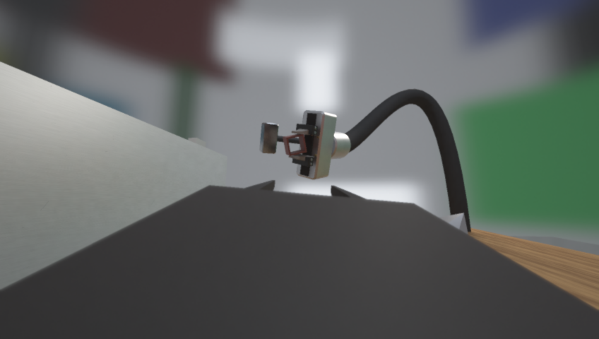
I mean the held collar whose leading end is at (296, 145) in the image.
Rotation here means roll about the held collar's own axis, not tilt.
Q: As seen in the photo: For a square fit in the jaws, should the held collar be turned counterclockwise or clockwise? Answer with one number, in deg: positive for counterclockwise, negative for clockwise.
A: -17

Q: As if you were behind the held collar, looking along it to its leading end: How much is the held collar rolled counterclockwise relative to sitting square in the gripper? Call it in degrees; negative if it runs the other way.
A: -17
